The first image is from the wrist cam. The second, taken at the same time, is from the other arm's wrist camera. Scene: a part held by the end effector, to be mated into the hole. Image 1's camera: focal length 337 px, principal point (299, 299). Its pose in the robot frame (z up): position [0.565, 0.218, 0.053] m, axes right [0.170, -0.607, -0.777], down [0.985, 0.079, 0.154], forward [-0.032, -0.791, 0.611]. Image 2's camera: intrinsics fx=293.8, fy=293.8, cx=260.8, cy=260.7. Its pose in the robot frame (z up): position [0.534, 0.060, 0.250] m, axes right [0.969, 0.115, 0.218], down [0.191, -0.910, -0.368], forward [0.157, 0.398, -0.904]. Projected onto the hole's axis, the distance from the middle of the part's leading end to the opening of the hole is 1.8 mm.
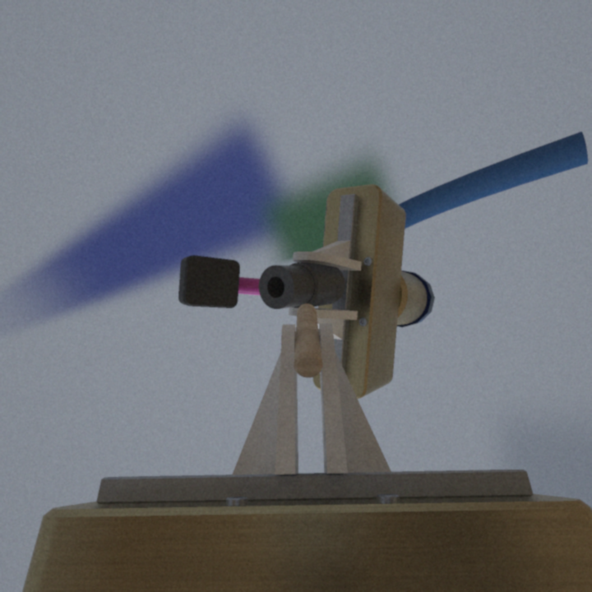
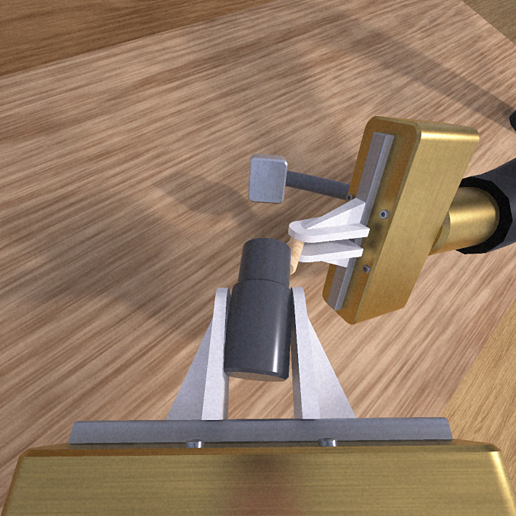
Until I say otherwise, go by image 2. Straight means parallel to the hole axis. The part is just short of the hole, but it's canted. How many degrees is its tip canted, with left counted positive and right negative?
+10°
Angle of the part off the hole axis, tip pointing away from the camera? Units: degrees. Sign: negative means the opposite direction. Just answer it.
-33
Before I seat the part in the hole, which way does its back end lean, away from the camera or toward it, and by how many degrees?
Away from the camera, by 33 degrees.
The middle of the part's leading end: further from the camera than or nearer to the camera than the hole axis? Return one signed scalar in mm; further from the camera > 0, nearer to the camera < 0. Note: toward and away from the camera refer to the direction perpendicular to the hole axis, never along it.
17.2
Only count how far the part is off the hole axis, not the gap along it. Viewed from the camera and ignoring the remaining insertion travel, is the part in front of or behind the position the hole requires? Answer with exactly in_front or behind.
behind
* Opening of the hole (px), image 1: (275, 287)
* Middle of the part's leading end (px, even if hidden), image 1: (306, 312)
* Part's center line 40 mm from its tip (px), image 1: (307, 354)
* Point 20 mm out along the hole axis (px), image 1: (243, 289)
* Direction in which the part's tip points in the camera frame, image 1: [0.01, -0.26, 0.96]
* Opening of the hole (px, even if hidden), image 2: (266, 251)
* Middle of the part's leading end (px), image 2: (287, 268)
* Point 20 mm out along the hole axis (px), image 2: (271, 209)
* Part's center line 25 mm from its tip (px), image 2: (295, 244)
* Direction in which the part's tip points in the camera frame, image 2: [-0.25, 0.47, -0.85]
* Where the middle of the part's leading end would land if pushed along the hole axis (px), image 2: (286, 272)
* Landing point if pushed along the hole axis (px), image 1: (309, 311)
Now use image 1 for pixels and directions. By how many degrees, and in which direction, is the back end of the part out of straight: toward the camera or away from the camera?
31°, toward the camera
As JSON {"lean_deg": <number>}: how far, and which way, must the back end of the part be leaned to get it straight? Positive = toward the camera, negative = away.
{"lean_deg": -31}
